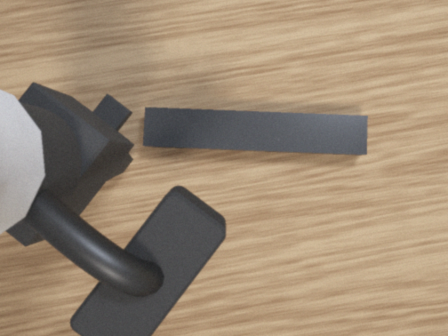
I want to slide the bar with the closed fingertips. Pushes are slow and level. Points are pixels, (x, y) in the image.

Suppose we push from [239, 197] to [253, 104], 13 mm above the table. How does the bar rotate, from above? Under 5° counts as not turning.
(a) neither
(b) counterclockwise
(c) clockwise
c
